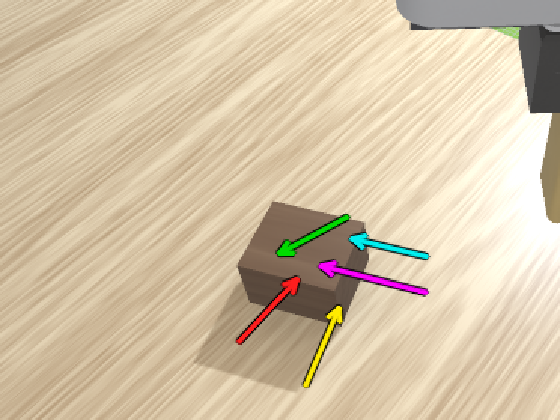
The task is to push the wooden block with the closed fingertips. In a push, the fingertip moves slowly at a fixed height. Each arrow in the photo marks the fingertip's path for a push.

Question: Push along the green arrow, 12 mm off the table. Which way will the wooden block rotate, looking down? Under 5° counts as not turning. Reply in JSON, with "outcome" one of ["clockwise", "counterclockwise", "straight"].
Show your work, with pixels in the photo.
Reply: The push goes from [346, 217] to [279, 253].
In the photo, it goes mostly left.
The center of mass is at [306, 262]. Projected to the push's height, it's at [307, 267].
The push's line passes above the center of mass.
Pushing left, above the center of mass, turns it counterclockwise.
Answer: {"outcome": "counterclockwise"}
